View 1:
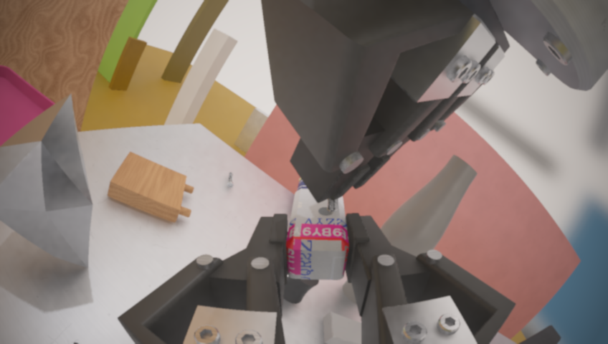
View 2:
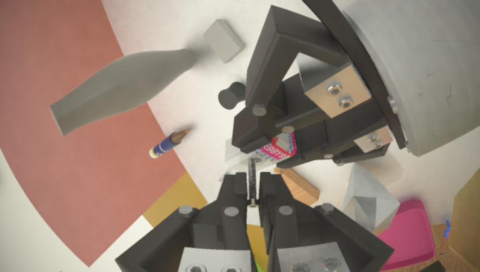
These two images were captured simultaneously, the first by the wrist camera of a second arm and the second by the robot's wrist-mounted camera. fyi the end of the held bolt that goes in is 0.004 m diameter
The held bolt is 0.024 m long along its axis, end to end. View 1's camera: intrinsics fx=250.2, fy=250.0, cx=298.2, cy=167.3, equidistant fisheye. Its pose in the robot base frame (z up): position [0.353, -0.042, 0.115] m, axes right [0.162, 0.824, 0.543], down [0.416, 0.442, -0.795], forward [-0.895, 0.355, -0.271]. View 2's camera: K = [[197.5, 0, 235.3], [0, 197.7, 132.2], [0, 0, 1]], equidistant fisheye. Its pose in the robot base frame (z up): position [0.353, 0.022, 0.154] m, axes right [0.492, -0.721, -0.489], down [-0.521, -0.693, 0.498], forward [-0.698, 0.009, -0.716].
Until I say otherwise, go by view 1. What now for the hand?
Move the held bolt 2.2 mm left and 1.3 mm to the near side. Then push it straight in.
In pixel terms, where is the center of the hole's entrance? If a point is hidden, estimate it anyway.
(325, 211)
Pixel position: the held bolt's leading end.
(332, 209)
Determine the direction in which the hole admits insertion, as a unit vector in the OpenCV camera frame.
[0.01, 0.91, 0.42]
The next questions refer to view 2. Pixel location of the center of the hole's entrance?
(256, 160)
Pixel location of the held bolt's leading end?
(251, 159)
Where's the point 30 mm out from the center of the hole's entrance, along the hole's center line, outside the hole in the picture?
(259, 218)
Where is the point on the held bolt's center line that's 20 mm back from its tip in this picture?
(252, 197)
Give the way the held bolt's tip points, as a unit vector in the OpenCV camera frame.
[0.01, -0.81, 0.59]
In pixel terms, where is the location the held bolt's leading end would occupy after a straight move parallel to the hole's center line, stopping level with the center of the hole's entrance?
(251, 159)
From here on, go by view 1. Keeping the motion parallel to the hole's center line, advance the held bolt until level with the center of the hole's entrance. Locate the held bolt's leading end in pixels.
(332, 209)
